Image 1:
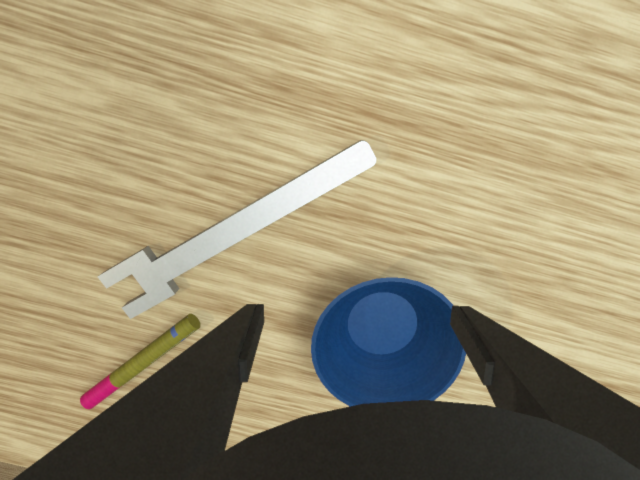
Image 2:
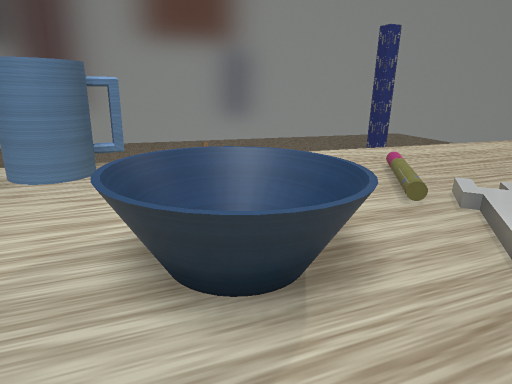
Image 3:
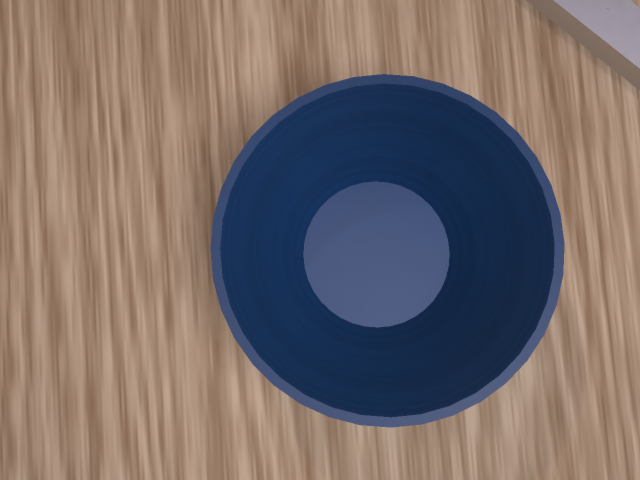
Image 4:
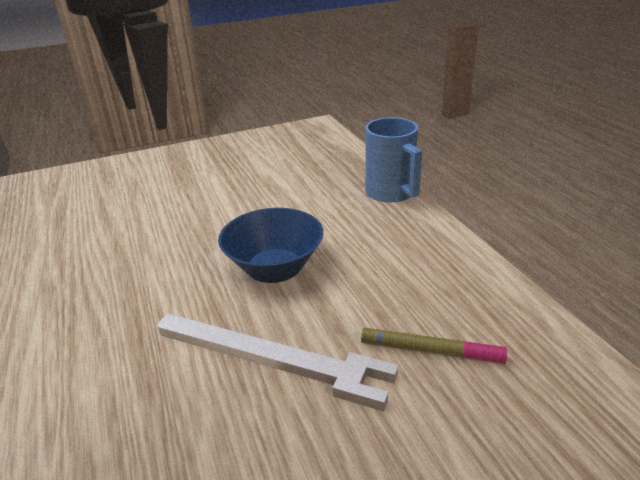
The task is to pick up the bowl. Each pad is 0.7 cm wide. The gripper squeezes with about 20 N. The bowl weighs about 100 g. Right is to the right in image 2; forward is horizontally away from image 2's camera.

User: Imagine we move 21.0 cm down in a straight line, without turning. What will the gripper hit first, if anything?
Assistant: Nothing
